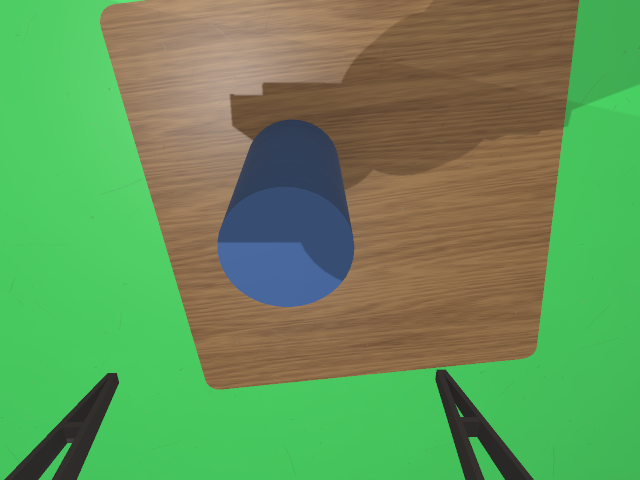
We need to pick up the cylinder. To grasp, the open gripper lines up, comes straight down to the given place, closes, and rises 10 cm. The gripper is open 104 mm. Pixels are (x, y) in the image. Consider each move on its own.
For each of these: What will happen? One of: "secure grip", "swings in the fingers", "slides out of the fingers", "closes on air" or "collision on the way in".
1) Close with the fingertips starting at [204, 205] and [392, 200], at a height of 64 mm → secure grip
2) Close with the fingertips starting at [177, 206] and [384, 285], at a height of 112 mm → secure grip
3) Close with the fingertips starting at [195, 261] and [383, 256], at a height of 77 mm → slides out of the fingers
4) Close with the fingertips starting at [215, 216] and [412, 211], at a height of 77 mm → secure grip
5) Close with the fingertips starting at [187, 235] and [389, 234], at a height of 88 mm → secure grip
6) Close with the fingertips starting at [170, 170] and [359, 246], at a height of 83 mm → secure grip
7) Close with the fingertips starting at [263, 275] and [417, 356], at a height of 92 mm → collision on the way in
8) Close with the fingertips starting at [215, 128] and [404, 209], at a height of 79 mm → slides out of the fingers
